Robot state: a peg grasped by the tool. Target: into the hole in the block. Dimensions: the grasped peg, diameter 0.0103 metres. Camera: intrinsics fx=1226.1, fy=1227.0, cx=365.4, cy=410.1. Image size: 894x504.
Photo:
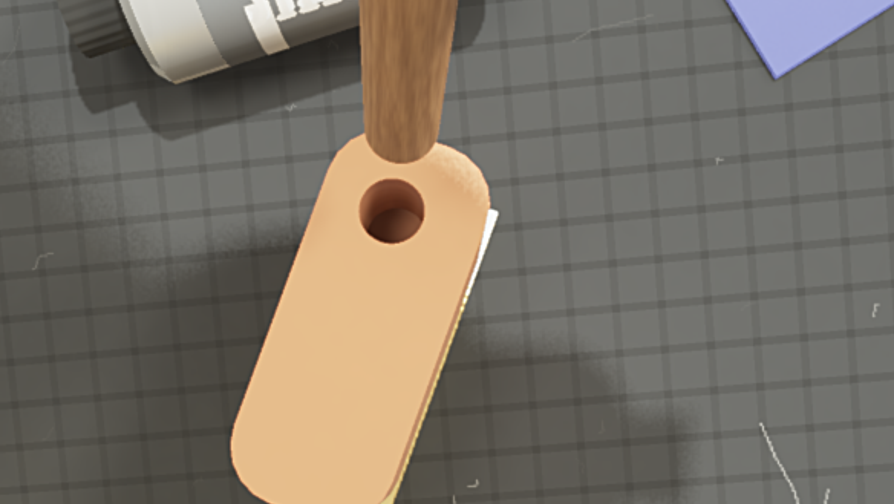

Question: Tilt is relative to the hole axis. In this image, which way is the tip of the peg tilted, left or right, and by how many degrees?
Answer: Left, 2.5 degrees
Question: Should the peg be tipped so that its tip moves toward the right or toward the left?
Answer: Its tip should move toward the right.
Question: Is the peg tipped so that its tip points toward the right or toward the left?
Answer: Its tip points toward the left.
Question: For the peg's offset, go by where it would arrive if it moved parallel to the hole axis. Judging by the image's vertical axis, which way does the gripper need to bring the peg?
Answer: Down
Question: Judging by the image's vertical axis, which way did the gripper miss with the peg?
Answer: Up
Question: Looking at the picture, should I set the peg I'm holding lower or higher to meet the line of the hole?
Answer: lower
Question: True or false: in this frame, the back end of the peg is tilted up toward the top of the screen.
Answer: True
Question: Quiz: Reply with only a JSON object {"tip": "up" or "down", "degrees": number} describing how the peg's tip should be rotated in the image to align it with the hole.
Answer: {"tip": "up", "degrees": 3.1}
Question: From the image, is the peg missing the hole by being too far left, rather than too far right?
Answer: No
